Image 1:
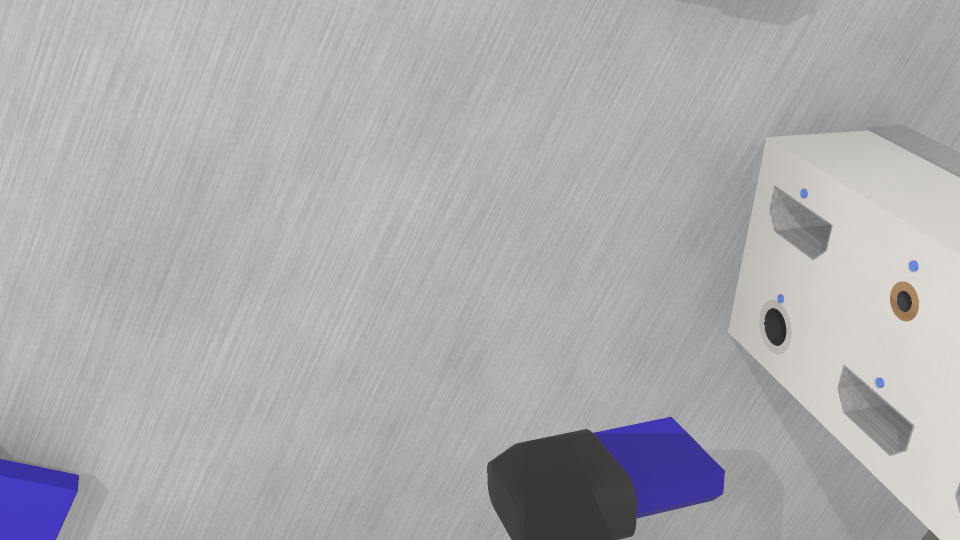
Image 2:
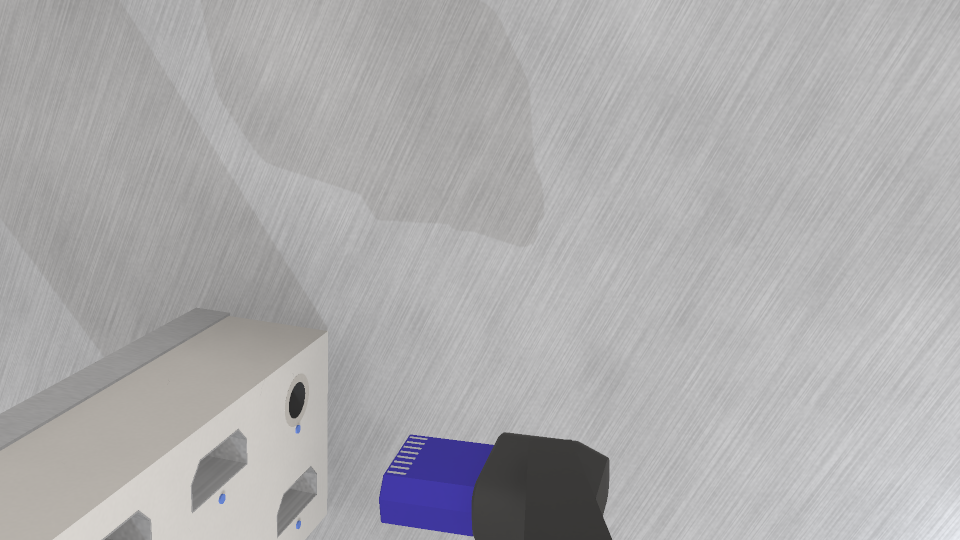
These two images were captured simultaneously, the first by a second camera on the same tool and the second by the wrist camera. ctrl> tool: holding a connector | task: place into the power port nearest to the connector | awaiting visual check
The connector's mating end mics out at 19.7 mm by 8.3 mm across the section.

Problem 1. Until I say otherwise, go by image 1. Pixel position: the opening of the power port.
(871, 413)

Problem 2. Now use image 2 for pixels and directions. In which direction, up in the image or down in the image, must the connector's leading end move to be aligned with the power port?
down

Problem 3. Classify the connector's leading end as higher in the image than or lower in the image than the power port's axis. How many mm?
higher, 5.1 mm

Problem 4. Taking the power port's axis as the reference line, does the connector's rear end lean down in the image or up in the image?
up

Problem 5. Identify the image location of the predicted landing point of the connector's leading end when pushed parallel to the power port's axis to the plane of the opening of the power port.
(222, 439)

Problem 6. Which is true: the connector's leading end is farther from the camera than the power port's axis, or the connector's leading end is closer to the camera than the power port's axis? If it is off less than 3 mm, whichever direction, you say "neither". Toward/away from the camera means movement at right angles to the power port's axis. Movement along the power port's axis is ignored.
neither

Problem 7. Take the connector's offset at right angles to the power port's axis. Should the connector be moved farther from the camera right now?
Yes

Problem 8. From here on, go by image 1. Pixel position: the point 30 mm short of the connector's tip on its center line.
(546, 494)

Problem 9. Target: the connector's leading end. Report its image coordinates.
(696, 461)

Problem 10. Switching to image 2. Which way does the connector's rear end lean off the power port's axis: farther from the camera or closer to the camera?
closer

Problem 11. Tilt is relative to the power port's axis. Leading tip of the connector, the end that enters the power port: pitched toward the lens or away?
Away

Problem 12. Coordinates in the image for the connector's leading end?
(398, 472)

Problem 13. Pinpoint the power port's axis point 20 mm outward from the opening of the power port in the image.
(313, 484)

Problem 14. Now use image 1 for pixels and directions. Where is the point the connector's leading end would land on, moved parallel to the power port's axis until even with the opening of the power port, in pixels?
(862, 432)

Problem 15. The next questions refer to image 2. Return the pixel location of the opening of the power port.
(220, 465)

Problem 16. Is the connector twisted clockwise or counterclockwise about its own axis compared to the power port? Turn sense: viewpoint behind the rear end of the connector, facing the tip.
counterclockwise
